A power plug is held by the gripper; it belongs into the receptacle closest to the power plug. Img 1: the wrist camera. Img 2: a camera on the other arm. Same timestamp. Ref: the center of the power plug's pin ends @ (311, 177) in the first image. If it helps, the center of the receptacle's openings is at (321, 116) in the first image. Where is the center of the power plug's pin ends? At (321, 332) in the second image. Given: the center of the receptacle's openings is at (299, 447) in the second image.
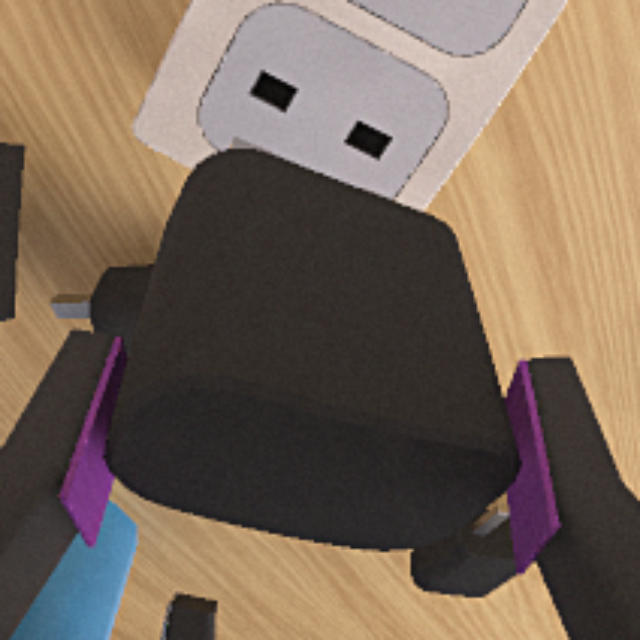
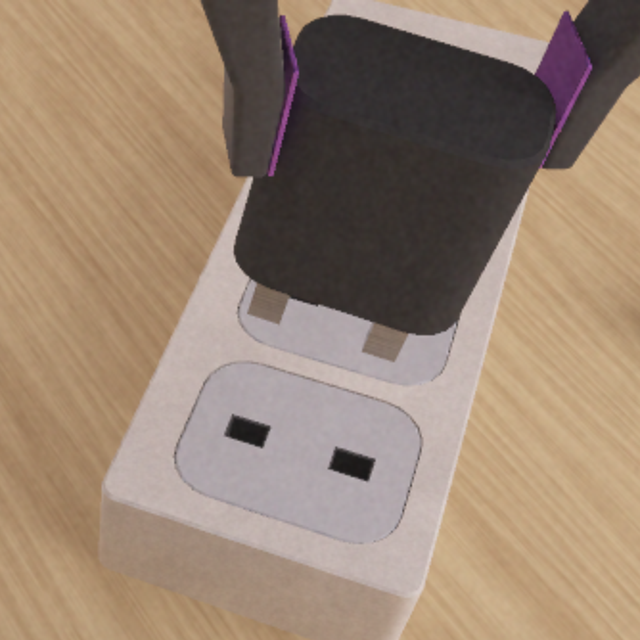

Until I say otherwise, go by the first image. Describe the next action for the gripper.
Tilt the power plug's tail end 5 degrees left, pivoting on its tip. Roll it 3 degrees clockwise, as seen from its tail end. Shift the power plug 4 mm away from the camera. Then guide it straight in.
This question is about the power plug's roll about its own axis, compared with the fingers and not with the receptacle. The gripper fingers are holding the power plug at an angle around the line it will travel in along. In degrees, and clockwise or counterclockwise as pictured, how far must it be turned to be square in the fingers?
24 degrees, counterclockwise
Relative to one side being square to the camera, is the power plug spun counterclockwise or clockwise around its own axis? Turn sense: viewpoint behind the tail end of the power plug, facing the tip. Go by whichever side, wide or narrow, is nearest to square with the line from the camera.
clockwise
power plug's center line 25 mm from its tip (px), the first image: (313, 282)
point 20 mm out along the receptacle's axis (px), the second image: (316, 384)
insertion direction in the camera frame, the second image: [-0.02, 0.59, 0.81]
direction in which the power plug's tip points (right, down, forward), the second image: [-0.11, 0.56, 0.82]
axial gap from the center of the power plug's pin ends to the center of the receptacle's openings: 30 mm
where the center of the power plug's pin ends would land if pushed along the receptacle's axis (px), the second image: (296, 432)
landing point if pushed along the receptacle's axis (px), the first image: (322, 99)
